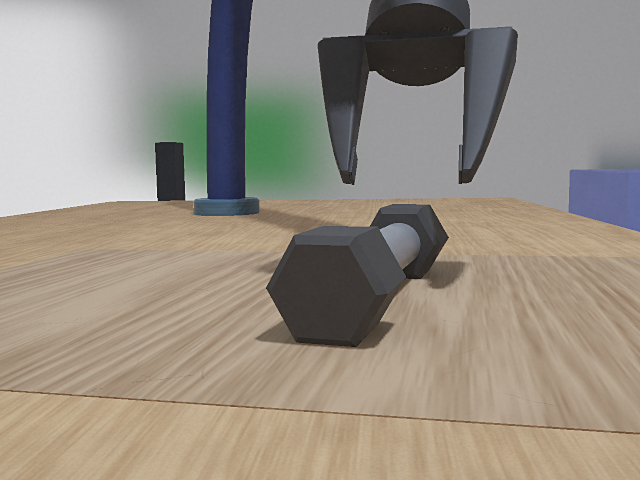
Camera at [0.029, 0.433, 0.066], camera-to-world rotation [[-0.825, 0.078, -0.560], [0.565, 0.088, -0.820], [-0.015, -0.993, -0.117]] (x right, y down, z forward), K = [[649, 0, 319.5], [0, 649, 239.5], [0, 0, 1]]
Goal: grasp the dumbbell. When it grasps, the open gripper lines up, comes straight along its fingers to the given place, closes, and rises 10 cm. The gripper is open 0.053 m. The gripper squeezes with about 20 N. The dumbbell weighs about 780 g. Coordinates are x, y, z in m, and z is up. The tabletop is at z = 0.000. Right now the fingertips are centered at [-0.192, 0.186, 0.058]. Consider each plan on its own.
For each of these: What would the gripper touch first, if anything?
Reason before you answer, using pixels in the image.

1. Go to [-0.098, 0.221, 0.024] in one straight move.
Path of the gripper's tip: [404, 178] to [282, 274]
Height above the table: 0.058 m to 0.024 m
After 0.079 m, a finger hits the dumbbell at [384, 241].
Answer: The dumbbell

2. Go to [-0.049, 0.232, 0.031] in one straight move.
Path of the gripper's tip: [404, 178] to [173, 273]
Height above the table: 0.058 m to 0.031 m
After 0.084 m, a finger hits the dumbbell at [369, 227].
Answer: The dumbbell

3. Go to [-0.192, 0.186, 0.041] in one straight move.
Path of the gripper's tip: [404, 178] to [404, 211]
Height above the table: 0.058 m to 0.041 m
Nothing is in the way.
Answer: Nothing

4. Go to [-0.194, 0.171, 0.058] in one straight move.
Path of the gripper's tip: [404, 178] to [388, 178]
Height above the table: 0.058 m to 0.058 m
Nothing is in the way.
Answer: Nothing

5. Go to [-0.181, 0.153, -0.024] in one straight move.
Path of the gripper's tip: [404, 178] to [350, 327]
Height above the table: 0.058 m to -0.024 m
After 0.052 m, a finger hits the dumbbell at [430, 225].
Answer: The dumbbell
